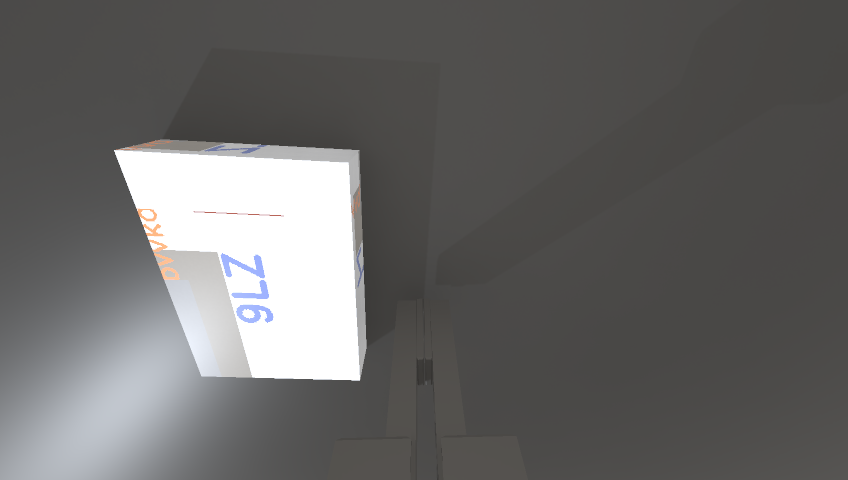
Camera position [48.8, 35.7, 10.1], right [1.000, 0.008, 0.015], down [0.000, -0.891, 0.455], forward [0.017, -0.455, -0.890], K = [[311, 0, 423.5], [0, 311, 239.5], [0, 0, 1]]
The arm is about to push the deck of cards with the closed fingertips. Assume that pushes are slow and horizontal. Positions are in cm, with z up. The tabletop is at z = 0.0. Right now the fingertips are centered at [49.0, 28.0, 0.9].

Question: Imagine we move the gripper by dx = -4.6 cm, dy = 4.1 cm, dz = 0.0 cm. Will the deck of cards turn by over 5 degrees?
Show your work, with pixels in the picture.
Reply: The push goes from [423, 310] to [278, 207].
In the picture, it goes mostly left.
The center of mass is at [272, 274].
The push's line passes above the center of mass.
Pushing left, above the center of mass, turns it counterclockwise.
Answer: Yes.
